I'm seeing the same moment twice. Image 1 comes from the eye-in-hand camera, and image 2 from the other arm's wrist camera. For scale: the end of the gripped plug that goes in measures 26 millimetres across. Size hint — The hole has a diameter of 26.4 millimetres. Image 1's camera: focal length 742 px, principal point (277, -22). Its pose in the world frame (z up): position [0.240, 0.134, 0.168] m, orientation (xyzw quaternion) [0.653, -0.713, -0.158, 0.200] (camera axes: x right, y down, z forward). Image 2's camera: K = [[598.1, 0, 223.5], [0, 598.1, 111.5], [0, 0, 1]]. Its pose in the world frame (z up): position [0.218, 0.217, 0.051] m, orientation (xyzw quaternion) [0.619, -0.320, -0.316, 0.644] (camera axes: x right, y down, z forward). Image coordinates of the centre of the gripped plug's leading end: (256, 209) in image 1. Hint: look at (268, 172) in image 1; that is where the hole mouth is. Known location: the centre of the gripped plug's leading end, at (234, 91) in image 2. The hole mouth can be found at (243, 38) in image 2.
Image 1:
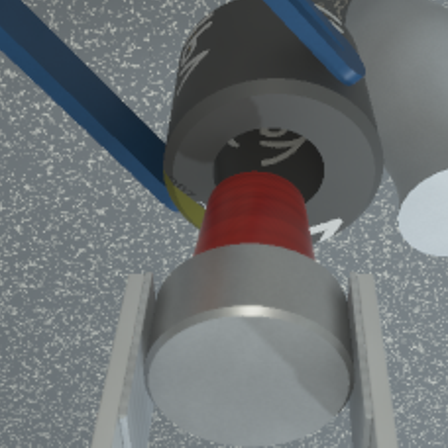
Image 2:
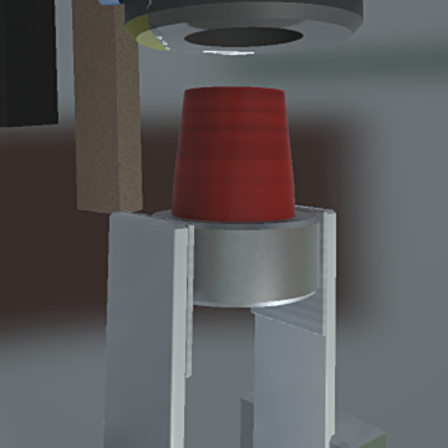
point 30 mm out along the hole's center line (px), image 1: (272, 273)
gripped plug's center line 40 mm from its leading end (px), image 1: (249, 376)
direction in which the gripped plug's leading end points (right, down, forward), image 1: [0.01, -0.44, 0.90]
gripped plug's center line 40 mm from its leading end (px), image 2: (232, 279)
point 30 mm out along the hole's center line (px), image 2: (246, 174)
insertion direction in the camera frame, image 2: [-0.02, -1.00, 0.04]
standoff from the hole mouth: 12.0 mm
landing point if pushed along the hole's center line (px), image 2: (233, 36)
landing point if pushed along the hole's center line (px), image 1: (255, 173)

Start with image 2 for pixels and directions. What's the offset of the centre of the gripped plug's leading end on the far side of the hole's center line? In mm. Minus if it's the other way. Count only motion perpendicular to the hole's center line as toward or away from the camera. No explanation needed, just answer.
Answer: -2.0

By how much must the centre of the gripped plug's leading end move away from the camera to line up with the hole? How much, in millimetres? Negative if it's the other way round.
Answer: +2.0
